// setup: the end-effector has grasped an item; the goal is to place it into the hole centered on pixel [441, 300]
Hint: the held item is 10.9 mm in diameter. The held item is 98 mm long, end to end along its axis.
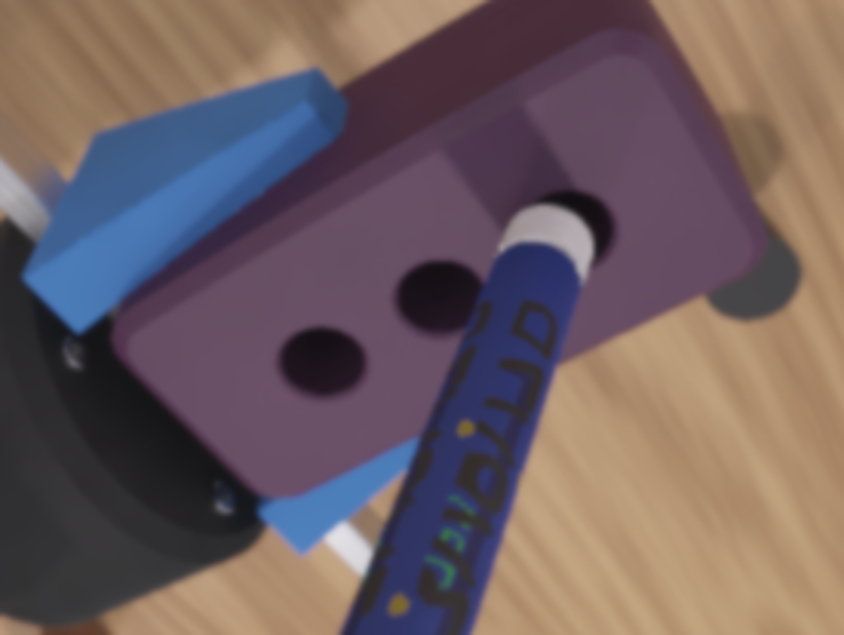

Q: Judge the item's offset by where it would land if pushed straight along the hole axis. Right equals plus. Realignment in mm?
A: -14.5 mm
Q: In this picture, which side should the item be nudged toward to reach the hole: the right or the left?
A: It should be nudged toward the left.
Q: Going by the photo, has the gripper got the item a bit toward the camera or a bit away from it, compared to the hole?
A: A bit toward the camera, 9.3 mm.
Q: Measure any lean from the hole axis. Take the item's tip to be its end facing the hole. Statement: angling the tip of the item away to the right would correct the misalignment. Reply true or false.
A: false
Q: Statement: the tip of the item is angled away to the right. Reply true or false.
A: true
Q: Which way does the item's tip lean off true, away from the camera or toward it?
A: Away
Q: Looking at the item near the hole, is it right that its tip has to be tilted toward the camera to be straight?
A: Yes
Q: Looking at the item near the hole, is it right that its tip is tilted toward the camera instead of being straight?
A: No
